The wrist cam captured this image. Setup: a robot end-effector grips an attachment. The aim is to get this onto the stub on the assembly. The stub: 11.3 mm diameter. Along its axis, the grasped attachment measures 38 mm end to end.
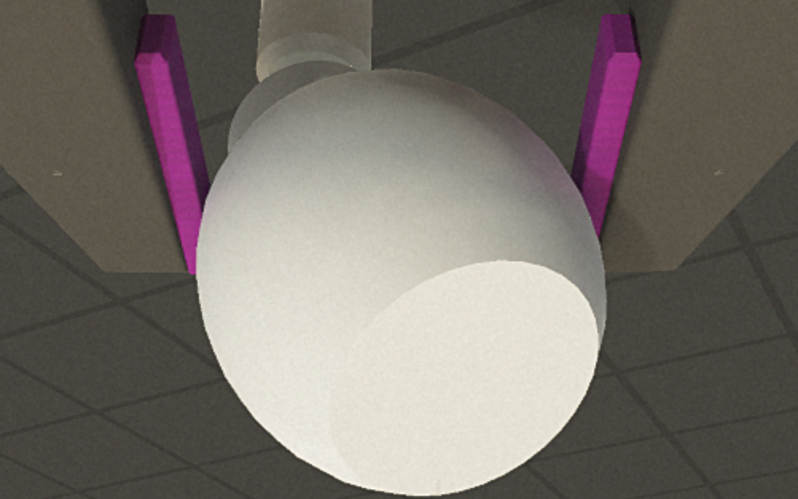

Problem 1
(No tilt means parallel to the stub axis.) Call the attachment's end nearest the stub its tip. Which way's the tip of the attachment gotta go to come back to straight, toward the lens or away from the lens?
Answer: Toward
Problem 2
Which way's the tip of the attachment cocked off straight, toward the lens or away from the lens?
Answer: Away
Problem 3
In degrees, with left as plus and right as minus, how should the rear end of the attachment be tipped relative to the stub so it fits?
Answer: +18°
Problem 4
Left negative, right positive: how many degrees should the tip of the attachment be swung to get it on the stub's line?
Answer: 18°
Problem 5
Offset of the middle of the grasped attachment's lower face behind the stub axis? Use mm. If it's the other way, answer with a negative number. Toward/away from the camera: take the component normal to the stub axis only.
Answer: -2
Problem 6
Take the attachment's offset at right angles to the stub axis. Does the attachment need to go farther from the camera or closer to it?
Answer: Farther from the camera, by 2 mm.
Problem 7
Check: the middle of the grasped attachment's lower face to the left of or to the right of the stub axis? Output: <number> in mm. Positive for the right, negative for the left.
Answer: 0
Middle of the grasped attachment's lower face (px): (309, 136)
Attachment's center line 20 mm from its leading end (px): (380, 248)
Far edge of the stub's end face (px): (311, 110)
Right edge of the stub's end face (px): (358, 84)
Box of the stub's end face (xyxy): [267, 50, 358, 110]
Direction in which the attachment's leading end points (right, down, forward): [-0.35, -0.51, 0.79]
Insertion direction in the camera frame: [0.00, -0.84, 0.54]
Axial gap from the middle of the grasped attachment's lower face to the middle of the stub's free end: 8 mm
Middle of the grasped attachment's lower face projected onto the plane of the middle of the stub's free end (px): (312, 70)
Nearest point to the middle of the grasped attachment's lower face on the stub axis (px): (310, 147)
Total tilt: 31°
